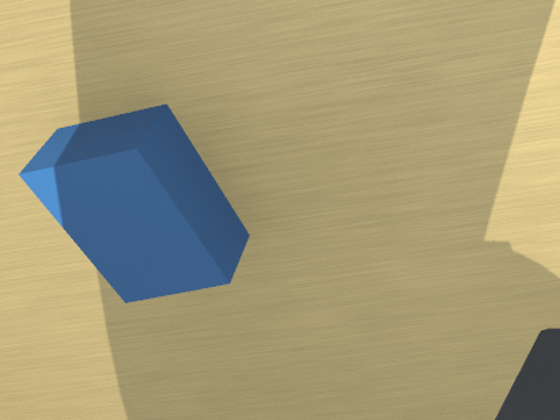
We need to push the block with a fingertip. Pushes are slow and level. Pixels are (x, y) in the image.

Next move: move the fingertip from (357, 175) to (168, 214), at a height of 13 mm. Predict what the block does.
It slides along with almost no turn.
